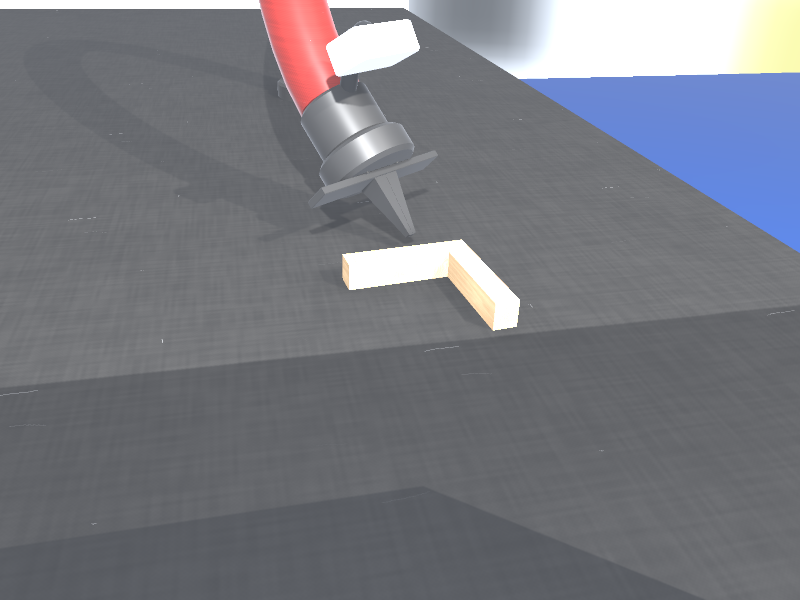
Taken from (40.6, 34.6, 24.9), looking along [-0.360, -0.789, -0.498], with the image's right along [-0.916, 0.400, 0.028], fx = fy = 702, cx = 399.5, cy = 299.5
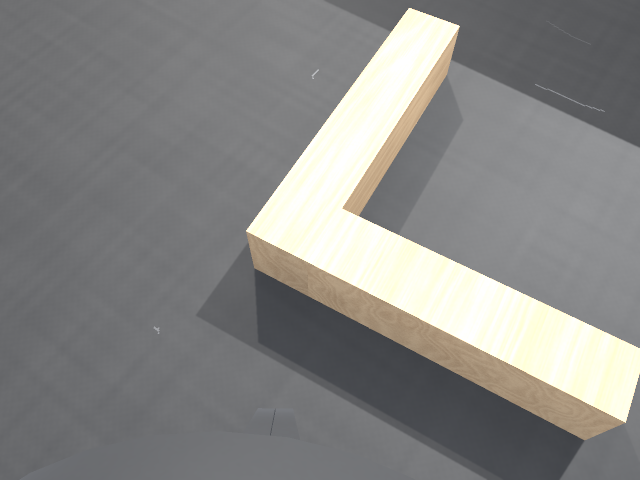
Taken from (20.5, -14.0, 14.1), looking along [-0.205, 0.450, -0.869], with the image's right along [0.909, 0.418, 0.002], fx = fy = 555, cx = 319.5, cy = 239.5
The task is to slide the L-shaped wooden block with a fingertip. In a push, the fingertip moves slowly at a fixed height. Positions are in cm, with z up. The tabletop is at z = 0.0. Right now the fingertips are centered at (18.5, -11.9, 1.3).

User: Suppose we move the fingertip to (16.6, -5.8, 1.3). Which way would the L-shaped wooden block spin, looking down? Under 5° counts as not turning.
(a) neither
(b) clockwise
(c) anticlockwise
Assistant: b
